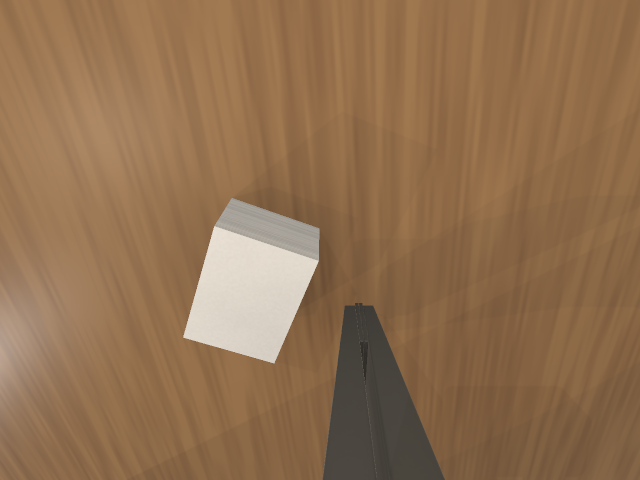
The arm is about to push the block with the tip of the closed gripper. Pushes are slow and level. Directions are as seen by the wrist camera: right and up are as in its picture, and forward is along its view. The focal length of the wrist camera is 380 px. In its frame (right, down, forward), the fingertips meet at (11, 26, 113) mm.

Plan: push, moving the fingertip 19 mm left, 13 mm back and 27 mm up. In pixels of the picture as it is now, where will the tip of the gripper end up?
(290, 236)

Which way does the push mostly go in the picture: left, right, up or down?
up

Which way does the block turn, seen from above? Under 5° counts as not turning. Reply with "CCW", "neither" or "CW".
CCW
